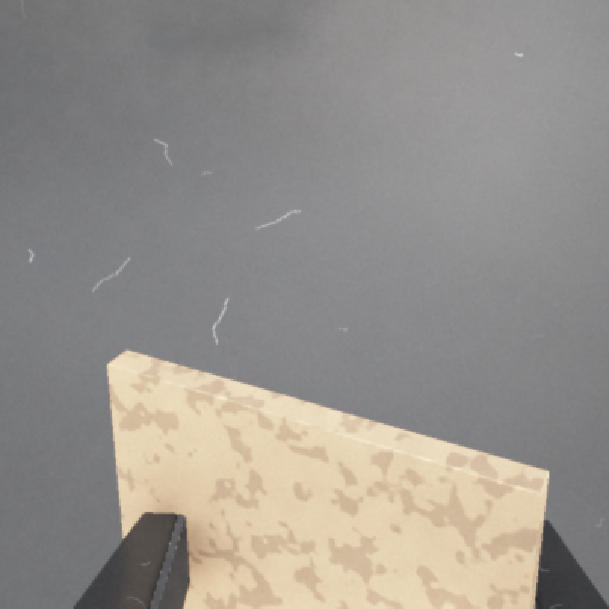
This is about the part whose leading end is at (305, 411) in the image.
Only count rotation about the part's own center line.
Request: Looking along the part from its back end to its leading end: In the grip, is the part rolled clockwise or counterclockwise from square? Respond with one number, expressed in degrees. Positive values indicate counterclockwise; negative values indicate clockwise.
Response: +24

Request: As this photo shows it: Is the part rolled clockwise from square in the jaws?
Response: Yes

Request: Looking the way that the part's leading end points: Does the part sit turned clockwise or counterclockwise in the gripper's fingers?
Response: Counterclockwise

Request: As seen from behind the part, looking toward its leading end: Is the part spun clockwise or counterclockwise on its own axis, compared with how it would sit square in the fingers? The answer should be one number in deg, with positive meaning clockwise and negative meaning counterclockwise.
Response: -24
